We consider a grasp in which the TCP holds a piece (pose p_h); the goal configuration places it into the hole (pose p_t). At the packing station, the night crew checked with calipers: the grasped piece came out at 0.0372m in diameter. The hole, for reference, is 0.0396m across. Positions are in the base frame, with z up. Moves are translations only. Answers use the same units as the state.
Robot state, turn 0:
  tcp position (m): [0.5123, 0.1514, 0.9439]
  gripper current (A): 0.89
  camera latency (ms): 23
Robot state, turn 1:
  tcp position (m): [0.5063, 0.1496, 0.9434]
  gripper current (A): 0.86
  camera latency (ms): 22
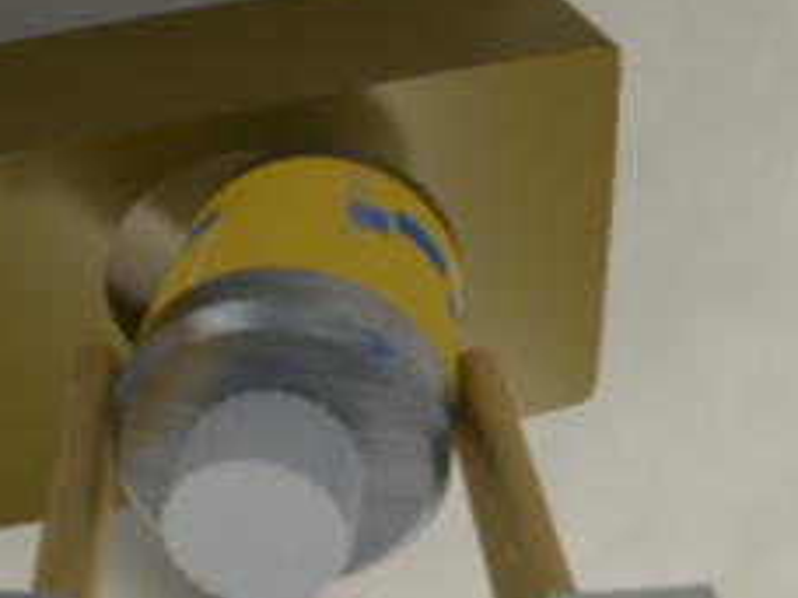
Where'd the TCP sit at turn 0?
[0.5123, 0.1514, 0.9439]
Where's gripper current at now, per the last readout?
0.86 A
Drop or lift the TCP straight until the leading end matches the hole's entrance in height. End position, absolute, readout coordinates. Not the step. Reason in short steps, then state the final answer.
Now at [0.5063, 0.1496, 0.9434]
Move by [0.0000, 0.0000, -0.0074]
x: 0.5063 + 0.0000 = 0.5063
y: 0.1496 + 0.0000 = 0.1496
z: 0.9434 - 0.0074 = 0.9360
Answer: [0.5063, 0.1496, 0.9360]
